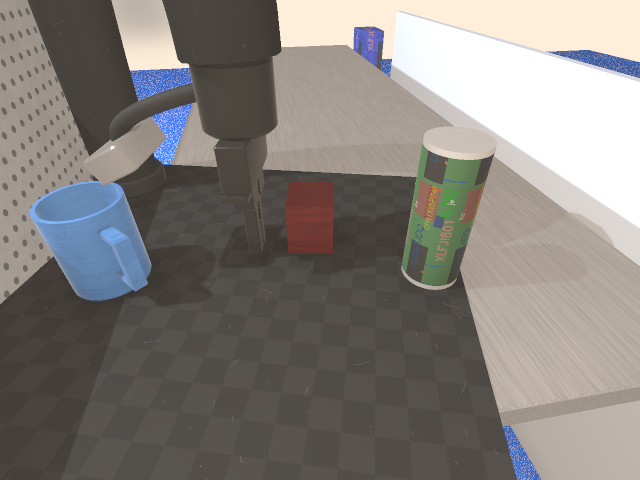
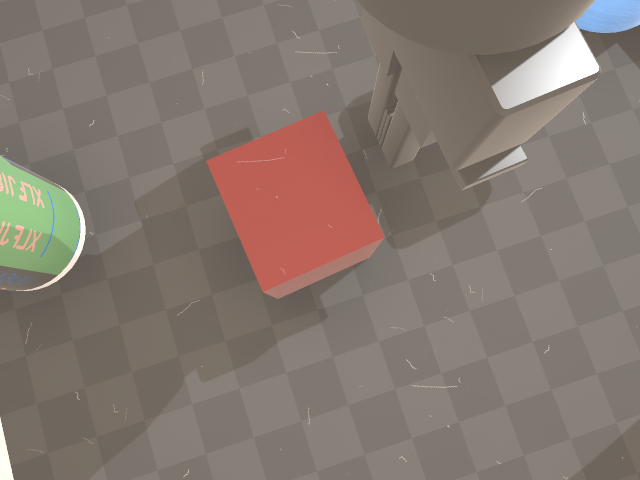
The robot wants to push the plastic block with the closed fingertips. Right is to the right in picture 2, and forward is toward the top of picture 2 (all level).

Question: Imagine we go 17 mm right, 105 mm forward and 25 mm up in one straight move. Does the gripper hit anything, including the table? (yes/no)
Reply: no
